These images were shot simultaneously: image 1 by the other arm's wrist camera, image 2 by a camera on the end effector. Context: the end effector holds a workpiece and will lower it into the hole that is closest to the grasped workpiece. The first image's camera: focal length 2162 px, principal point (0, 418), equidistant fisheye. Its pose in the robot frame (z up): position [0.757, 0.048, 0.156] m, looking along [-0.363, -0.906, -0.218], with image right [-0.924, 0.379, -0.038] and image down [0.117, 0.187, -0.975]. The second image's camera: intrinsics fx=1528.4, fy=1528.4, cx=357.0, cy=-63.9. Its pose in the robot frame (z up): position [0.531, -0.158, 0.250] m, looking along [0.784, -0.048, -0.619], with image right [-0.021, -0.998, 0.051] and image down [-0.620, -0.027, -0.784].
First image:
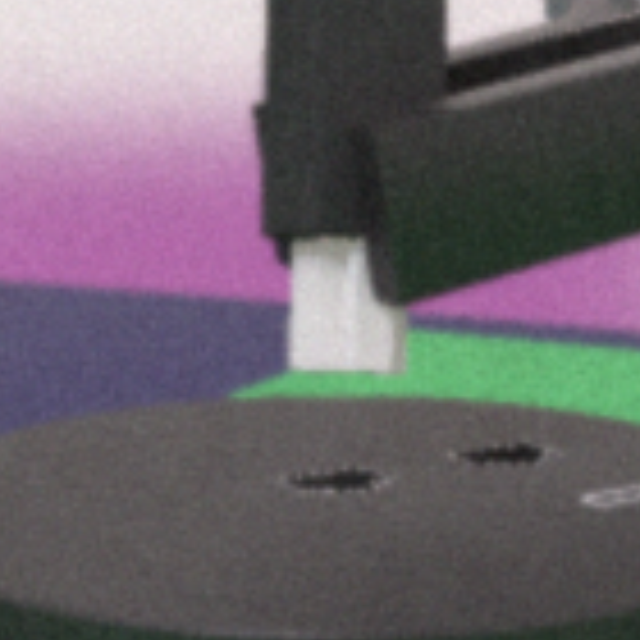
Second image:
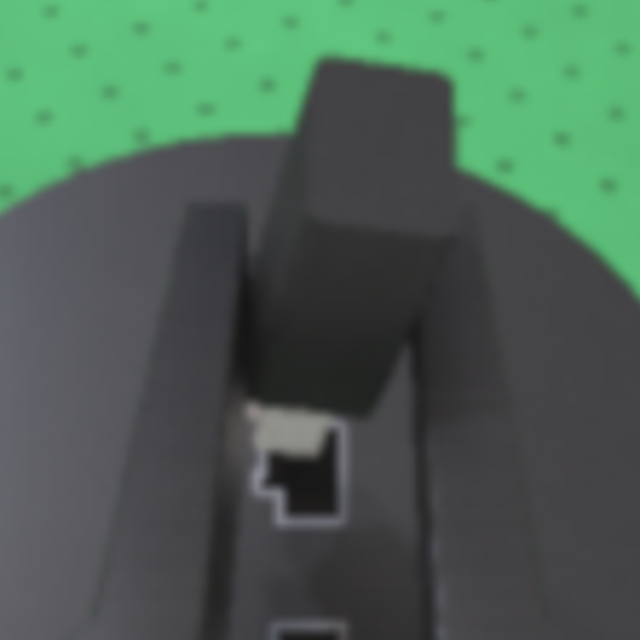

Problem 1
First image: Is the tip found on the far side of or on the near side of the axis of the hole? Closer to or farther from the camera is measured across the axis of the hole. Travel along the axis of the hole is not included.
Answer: near side
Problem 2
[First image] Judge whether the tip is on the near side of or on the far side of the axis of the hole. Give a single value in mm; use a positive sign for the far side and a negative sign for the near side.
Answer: -2.6
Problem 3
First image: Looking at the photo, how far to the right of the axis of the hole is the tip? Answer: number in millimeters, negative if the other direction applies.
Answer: 1.5
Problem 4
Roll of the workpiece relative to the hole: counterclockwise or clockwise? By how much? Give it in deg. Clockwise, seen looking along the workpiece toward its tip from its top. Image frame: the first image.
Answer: 1° clockwise
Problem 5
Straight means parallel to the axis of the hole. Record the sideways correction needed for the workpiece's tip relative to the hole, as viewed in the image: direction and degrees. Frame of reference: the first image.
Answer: Right, 2°
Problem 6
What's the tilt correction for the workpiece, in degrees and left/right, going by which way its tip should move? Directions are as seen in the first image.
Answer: 2° right
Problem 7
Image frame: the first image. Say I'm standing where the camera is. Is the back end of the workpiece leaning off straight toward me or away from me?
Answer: Away
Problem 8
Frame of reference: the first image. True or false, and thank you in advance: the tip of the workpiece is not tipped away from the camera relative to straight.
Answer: True
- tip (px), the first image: (347, 372)
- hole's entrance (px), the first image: (335, 480)
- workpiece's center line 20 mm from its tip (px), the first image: (352, 198)
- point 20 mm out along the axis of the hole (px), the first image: (334, 311)
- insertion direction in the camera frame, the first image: [0.04, 0.98, 0.22]
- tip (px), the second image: (286, 401)
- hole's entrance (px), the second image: (310, 471)
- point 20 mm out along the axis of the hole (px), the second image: (316, 365)
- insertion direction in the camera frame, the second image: [-0.05, 0.78, 0.62]
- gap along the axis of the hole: 13.3 mm
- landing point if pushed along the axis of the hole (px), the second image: (284, 470)
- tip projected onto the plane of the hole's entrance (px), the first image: (348, 485)
